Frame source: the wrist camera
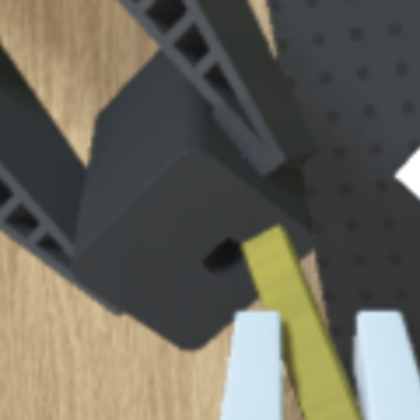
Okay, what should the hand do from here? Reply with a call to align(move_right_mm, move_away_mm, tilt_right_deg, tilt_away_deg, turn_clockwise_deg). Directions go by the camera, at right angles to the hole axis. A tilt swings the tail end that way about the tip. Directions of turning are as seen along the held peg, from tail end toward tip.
align(-6.7, 8.3, -10, -5, -21)
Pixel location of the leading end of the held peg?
(266, 241)
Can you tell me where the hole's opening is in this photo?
(223, 256)
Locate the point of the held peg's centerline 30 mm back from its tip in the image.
(320, 386)
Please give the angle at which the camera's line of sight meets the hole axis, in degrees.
35°
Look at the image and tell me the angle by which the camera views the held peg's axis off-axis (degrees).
41°
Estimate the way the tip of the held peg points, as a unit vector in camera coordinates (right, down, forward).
[-0.22, -0.56, 0.80]
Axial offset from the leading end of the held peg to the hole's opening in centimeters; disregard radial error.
0.9 cm
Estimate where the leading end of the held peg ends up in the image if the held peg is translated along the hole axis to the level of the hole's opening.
(262, 210)
